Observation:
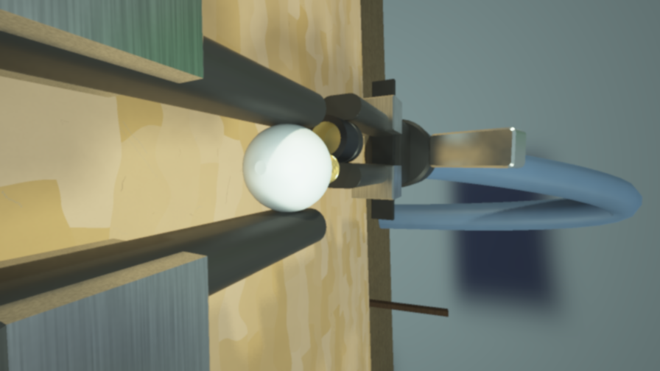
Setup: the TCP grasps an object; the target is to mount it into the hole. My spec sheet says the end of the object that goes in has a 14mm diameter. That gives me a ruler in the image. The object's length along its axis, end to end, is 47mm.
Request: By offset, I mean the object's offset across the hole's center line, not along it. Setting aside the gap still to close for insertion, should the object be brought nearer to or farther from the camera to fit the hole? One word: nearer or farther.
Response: farther

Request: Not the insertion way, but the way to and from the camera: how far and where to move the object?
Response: 2.2 mm farther from the camera

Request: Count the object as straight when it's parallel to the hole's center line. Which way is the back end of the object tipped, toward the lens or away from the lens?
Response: Toward the lens

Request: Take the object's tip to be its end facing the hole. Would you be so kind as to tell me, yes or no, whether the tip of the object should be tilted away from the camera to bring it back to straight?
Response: No

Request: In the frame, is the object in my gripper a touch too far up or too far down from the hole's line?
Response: down

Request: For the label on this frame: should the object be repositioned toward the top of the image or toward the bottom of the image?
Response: Top
